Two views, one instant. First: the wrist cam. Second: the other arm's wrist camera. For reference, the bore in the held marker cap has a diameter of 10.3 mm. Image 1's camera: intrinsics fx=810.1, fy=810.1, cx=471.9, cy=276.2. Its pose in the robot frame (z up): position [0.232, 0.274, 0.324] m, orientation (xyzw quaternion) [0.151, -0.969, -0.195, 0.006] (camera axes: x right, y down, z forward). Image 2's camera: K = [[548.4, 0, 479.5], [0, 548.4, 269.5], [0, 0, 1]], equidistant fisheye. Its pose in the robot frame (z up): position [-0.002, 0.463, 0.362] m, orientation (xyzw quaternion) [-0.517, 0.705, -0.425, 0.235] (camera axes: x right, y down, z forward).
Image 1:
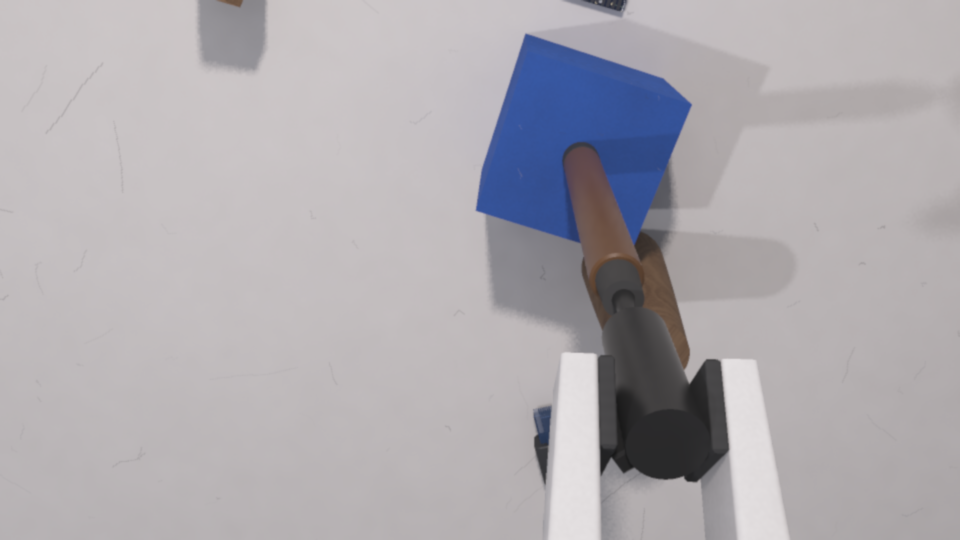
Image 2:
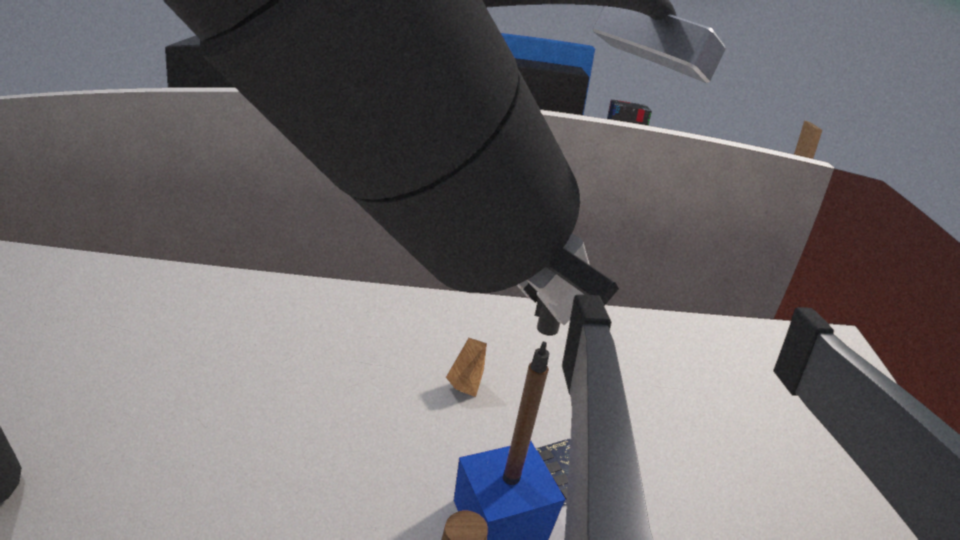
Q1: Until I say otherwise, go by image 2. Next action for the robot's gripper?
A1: It's lined up and straight, so push it straight on.
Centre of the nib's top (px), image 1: (627, 314)
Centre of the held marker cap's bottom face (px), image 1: (634, 336)
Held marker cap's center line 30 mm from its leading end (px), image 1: (661, 425)
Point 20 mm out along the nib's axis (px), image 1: (642, 363)
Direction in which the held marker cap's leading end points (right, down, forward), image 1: [0.05, -0.38, 0.92]
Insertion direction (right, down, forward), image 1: [0.05, -0.38, 0.92]
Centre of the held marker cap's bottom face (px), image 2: (547, 329)
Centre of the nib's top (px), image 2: (544, 342)
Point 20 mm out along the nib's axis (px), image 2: (551, 313)
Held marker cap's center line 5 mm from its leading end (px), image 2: (549, 321)
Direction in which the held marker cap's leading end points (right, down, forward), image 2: [-0.11, 0.84, 0.53]
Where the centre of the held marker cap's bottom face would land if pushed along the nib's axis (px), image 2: (544, 342)
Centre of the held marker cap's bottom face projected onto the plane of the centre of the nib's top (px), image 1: (627, 314)

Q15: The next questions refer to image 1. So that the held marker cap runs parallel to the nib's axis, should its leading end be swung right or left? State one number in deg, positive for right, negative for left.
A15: 0.0
